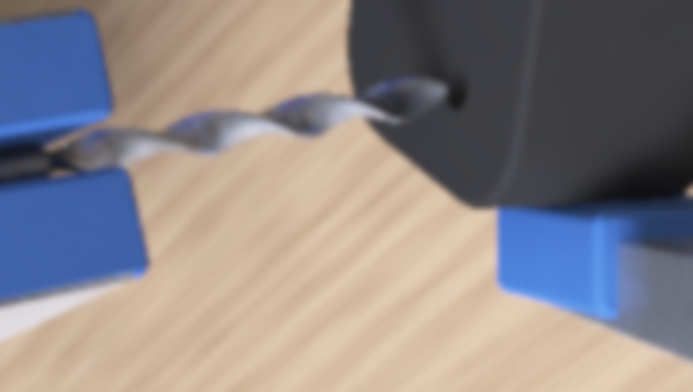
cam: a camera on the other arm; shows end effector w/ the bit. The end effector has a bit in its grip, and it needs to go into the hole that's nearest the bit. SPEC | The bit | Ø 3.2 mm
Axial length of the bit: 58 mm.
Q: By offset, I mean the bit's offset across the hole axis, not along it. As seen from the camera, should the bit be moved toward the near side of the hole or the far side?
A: near
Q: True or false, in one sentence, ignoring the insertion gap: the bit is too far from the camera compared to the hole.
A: True, it is too far from the camera.
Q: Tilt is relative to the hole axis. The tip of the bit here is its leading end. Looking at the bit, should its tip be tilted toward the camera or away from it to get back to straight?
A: toward
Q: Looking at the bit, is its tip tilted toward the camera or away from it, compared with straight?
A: away
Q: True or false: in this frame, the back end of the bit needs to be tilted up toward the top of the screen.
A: True
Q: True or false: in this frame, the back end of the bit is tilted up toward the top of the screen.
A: False
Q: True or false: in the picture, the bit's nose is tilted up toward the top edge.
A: True
